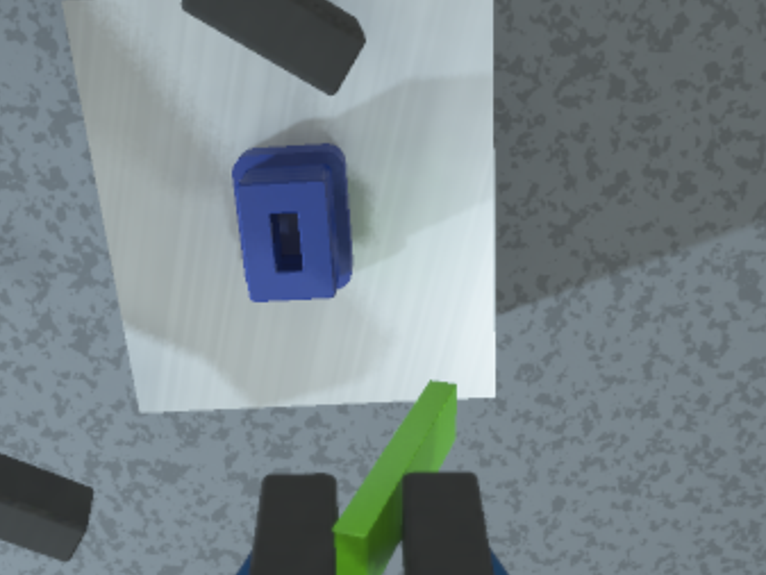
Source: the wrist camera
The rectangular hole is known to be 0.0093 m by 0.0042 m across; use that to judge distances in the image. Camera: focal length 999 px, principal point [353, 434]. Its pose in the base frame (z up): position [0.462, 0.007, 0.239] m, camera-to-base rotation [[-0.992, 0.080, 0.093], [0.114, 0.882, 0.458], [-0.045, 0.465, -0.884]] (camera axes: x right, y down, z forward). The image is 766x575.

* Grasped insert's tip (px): [443, 409]
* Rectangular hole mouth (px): [286, 242]
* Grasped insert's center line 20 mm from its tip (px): [399, 482]
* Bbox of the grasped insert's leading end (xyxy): [428, 379, 457, 440]
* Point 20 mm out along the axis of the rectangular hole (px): [271, 286]
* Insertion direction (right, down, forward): [0.05, -0.47, 0.88]
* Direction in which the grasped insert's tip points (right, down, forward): [0.34, -0.47, 0.82]
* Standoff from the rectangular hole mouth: 24 mm
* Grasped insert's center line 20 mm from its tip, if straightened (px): [448, 482]
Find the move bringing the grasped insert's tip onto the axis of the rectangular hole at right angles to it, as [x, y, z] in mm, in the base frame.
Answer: [21.8, -18.8, 0.0]
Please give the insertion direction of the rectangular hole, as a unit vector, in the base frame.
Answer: [0.00, 0.00, -1.00]
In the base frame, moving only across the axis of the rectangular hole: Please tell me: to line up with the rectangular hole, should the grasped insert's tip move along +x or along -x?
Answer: +x
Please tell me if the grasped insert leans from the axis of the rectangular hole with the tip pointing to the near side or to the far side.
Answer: Near side
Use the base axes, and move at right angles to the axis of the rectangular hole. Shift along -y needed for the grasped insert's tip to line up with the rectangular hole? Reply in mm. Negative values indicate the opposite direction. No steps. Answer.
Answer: 19
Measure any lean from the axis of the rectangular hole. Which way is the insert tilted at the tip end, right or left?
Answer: Right
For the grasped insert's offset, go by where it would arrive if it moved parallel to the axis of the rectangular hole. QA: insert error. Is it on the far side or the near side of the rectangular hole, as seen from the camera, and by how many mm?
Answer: Far side, 14 mm
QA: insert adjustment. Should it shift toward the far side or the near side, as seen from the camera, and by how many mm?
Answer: Near side, 14 mm
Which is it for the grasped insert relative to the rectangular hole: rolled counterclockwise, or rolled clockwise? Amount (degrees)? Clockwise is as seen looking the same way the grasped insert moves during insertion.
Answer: 3° clockwise
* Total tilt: 17°
